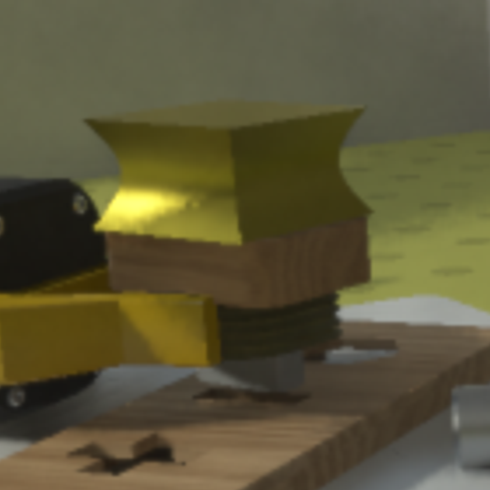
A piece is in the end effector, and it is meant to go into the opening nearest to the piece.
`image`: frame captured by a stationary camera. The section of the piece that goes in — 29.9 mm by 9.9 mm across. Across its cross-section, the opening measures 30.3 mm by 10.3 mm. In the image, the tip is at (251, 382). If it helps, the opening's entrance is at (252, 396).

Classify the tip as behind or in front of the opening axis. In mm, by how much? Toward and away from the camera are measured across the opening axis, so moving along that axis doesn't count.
Hard to tell from this view: somewhere between 5 mm in front and 11 mm behind. I'd look again from closer, or from another side.
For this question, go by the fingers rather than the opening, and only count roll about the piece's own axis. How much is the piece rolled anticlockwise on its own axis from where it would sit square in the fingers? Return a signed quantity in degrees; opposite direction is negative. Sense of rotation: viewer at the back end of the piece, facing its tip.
-14
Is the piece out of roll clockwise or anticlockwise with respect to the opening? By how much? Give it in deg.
14 degrees clockwise
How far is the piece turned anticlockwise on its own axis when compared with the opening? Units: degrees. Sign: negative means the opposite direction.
-14
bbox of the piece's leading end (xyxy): [197, 372, 305, 393]
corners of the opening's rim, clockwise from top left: (189, 398), (211, 387), (314, 394), (294, 405)
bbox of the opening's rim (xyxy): [189, 387, 314, 405]
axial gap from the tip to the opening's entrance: 4 mm
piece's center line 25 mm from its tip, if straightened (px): (242, 287)
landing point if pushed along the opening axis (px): (252, 396)
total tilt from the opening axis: 0 degrees
